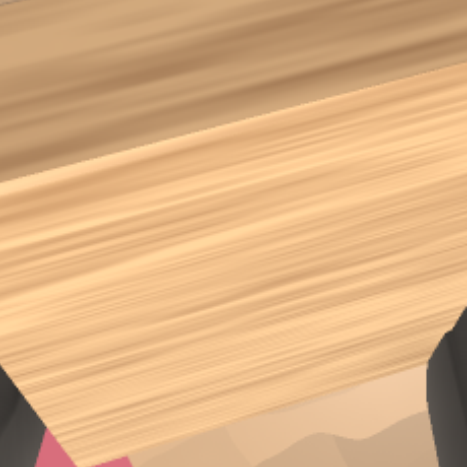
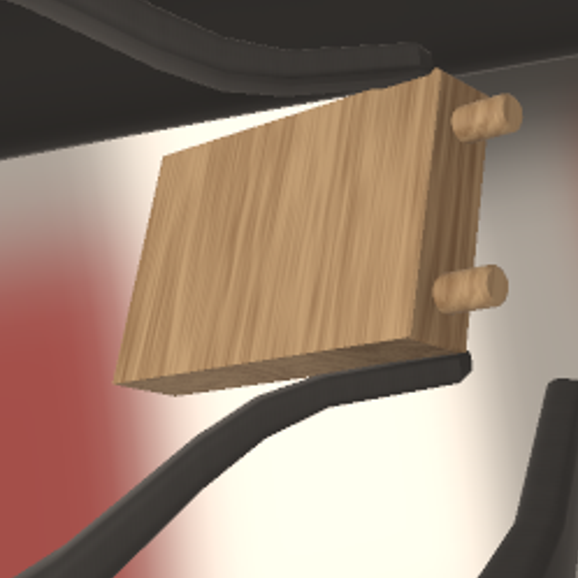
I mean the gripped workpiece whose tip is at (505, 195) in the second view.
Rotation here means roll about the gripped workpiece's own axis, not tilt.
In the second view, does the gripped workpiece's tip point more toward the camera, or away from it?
Toward

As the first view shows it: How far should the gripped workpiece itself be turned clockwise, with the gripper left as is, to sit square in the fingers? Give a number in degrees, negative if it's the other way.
19

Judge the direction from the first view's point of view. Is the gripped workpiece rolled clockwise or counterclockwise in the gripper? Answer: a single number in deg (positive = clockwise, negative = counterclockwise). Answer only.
-19
